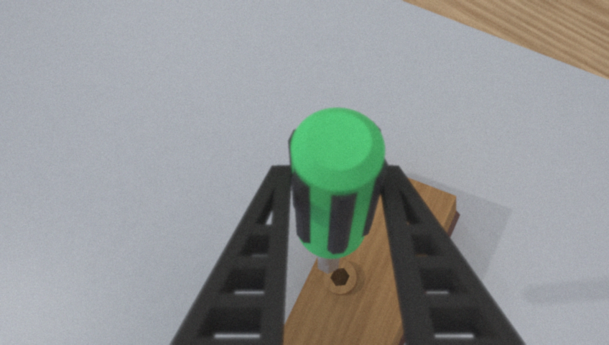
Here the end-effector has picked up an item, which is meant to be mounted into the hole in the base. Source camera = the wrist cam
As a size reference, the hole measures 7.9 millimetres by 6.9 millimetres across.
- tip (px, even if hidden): (327, 263)
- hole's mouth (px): (339, 276)
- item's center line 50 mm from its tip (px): (333, 202)
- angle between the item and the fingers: 58°
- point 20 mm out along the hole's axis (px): (330, 267)

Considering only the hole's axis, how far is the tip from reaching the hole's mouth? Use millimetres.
Hard to tell from nearly end-on: about 28 to 53 mm. A look from the side would settle it.
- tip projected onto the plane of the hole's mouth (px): (352, 286)

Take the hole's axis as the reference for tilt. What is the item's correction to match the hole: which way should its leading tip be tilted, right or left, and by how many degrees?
Right, 13 degrees

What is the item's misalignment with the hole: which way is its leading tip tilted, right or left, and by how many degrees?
Left, 13 degrees

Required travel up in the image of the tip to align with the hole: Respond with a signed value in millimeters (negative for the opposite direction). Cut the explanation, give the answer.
4.0

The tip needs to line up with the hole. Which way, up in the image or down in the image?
up

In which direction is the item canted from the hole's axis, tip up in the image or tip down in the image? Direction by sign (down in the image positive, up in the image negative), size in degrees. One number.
5
